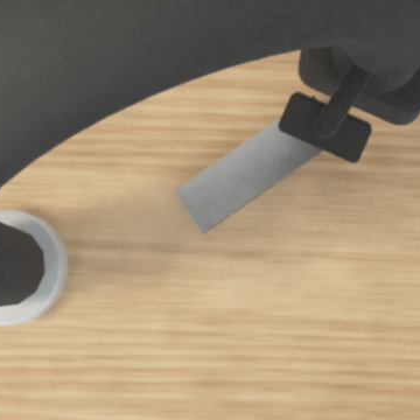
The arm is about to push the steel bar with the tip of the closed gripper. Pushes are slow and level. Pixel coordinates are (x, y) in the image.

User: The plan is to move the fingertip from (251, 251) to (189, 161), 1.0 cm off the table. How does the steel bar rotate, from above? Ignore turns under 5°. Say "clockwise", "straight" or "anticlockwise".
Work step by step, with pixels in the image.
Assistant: In the image, it goes mostly up.
The center of mass is at (259, 164).
The push's line passes left of the center of mass.
Pushing up, left of the center of mass, turns it clockwise.
Answer: clockwise
